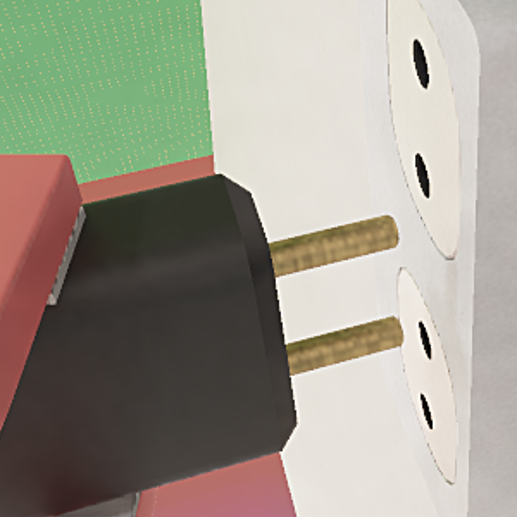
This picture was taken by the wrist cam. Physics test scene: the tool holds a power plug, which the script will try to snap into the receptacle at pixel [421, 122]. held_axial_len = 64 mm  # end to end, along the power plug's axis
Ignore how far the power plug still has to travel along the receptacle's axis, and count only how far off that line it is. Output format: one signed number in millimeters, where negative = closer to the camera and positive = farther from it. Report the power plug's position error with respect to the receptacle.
1.6
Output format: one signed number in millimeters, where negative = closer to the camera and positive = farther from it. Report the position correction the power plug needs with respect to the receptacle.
-1.6
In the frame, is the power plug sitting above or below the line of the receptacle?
Below
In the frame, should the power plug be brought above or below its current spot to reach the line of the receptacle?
Above
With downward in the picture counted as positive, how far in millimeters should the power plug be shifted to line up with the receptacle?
-19.8 mm
